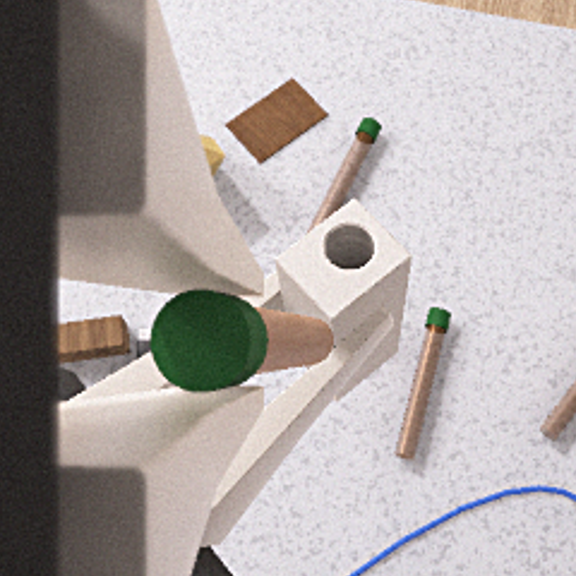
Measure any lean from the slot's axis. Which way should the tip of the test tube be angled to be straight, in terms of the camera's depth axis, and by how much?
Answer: Toward the camera, 20°
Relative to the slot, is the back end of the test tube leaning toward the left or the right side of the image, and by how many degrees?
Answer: Toward the left side, 8 degrees
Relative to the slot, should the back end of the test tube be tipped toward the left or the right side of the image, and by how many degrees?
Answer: Toward the right side, 8 degrees
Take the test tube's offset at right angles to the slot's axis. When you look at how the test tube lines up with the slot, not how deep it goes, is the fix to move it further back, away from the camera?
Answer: Yes
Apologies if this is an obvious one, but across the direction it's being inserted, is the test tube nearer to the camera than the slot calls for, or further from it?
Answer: nearer
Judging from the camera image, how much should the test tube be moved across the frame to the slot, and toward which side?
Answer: 13.8 mm toward the right
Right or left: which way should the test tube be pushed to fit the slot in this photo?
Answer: It should be pushed to the right.
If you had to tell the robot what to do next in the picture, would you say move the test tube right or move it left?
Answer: I'd say move it right.
